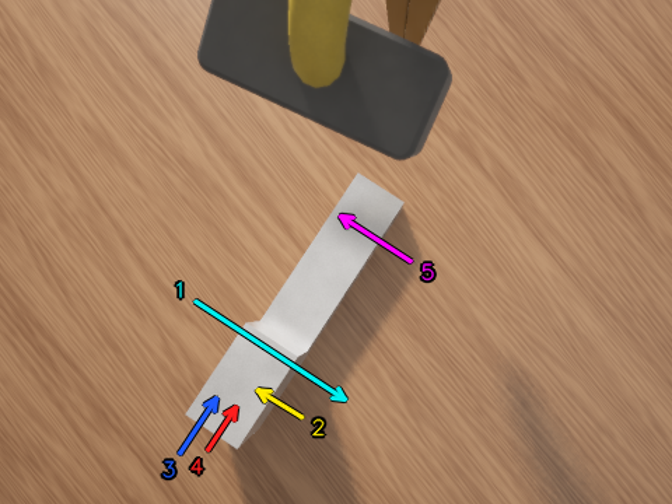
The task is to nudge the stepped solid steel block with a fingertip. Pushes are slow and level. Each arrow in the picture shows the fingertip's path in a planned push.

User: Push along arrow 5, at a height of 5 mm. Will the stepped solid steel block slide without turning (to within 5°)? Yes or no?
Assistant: No
